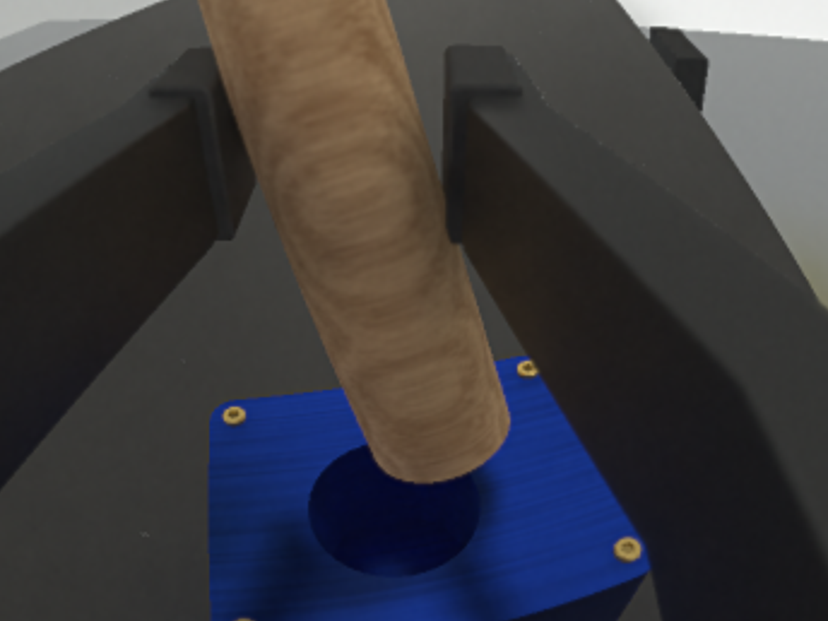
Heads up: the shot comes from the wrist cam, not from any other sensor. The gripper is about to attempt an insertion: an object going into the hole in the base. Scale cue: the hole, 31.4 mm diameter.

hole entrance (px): [393, 504]
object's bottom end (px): [440, 431]
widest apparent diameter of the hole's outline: 173 px
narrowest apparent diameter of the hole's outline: 136 px
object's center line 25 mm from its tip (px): [400, 323]
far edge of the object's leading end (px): [440, 389]
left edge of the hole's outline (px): [308, 502]
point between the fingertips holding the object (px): [344, 119]
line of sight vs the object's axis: 50 degrees
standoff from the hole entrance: 10 mm
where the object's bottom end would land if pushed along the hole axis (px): [439, 463]
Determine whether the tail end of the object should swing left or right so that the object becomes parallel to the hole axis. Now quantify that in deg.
right, 15 degrees
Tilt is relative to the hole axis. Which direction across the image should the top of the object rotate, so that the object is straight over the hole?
Right
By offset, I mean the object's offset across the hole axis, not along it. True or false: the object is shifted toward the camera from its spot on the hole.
False
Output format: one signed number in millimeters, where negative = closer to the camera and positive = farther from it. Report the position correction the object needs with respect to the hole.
-9
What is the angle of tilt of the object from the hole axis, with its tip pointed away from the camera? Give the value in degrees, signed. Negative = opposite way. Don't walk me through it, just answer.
-10
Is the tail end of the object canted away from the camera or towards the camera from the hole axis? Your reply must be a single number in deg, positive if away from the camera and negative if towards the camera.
10
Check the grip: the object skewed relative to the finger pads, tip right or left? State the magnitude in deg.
right, 16 degrees
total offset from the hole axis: 13 mm
